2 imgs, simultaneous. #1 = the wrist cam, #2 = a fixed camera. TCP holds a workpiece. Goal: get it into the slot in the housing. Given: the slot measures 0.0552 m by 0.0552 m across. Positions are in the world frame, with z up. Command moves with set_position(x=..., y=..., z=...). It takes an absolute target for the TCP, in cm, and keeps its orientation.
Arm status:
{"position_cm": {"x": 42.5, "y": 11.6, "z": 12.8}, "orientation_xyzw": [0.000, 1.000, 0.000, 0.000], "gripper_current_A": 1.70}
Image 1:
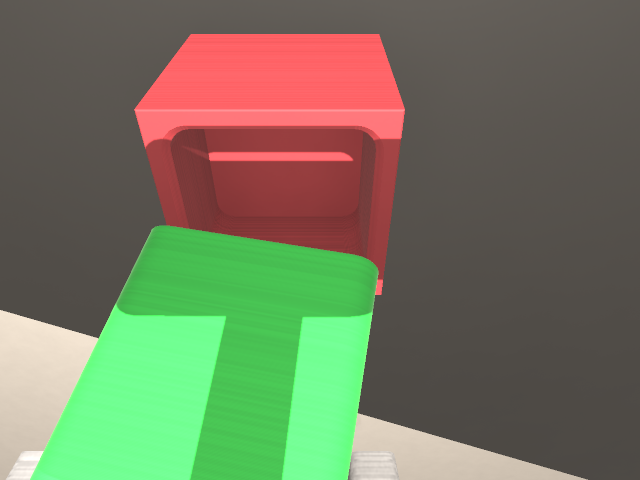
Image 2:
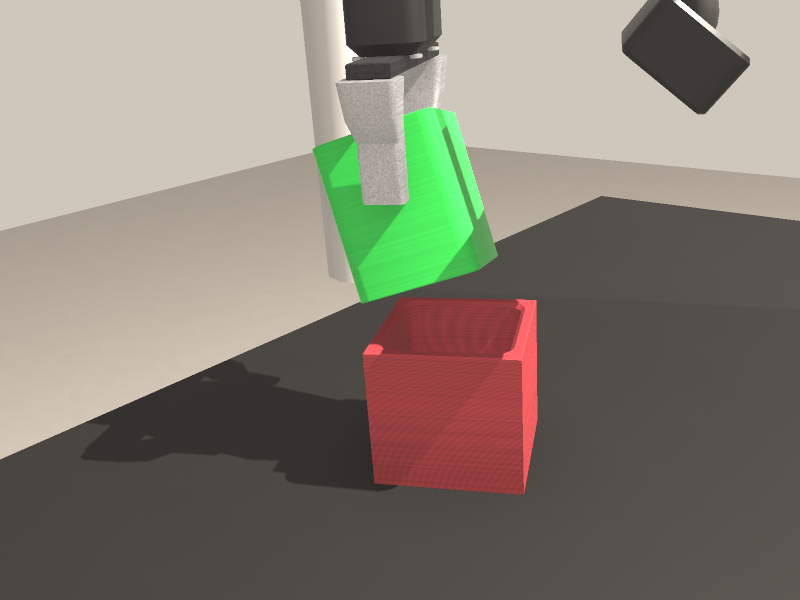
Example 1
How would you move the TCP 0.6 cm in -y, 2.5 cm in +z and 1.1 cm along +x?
set_position(x=43.6, y=11.0, z=15.3)
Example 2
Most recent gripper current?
1.70 A
